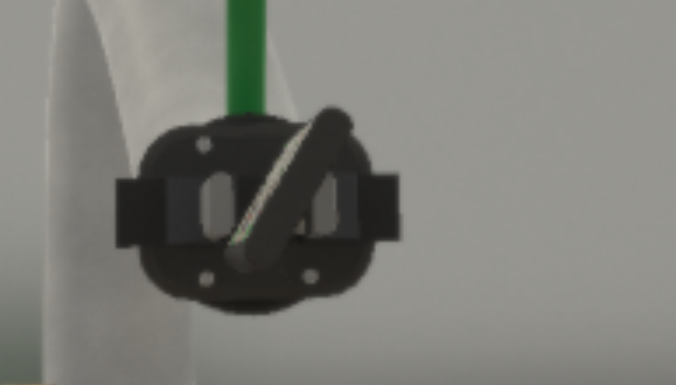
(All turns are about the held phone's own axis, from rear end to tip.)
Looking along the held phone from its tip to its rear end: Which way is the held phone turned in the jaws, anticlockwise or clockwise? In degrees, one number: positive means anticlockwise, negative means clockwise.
-31
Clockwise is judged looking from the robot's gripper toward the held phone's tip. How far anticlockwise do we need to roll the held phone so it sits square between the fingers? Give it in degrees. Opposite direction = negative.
-31
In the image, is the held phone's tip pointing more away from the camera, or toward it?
toward
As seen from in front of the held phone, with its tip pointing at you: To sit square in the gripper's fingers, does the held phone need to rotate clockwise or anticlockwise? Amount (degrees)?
31° anticlockwise
